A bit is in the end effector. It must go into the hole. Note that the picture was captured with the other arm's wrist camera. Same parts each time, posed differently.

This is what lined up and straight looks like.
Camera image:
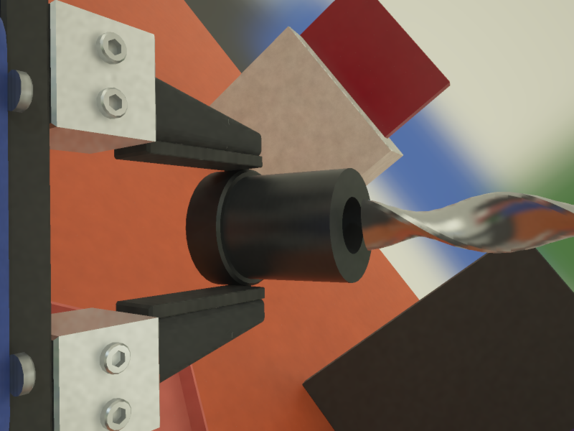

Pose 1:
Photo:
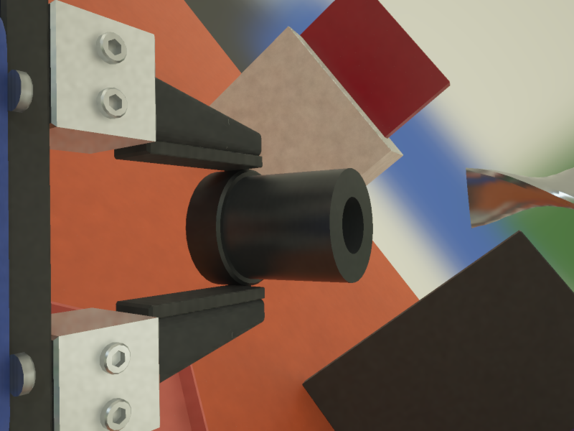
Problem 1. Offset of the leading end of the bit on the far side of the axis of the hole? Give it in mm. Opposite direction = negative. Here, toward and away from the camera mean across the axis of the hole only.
-4.2

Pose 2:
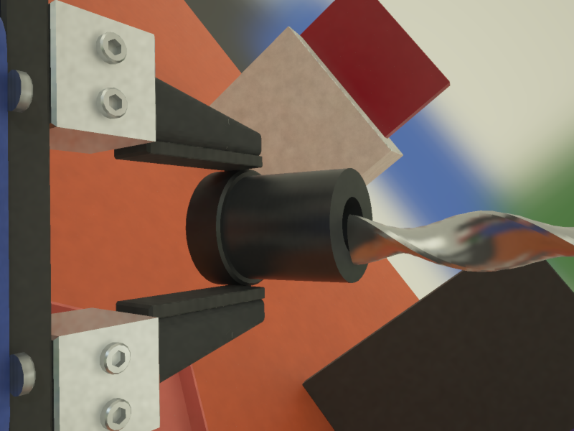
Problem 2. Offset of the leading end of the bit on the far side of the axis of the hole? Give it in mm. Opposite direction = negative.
-1.0

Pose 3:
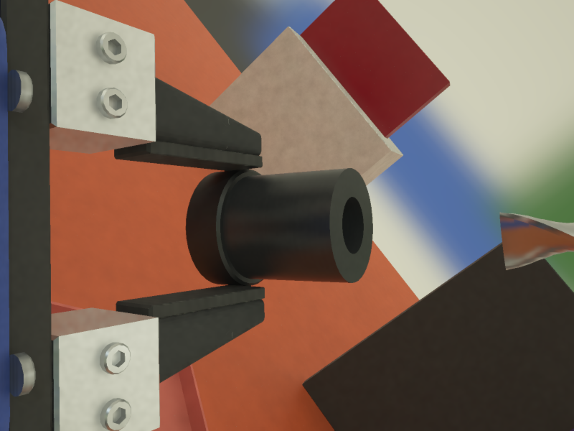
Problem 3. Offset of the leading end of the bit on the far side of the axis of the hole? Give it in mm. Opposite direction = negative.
0.9

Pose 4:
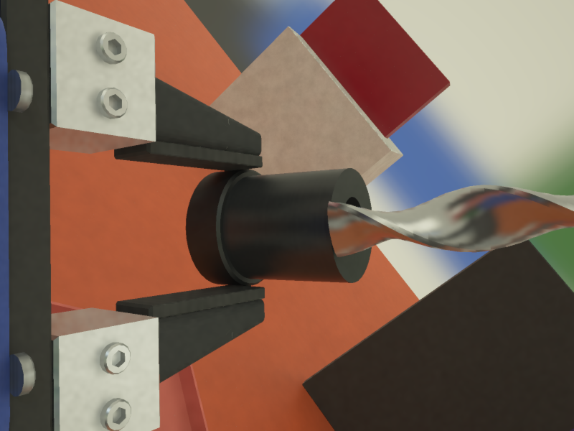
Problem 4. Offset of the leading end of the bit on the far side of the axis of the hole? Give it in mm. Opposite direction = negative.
-10.0
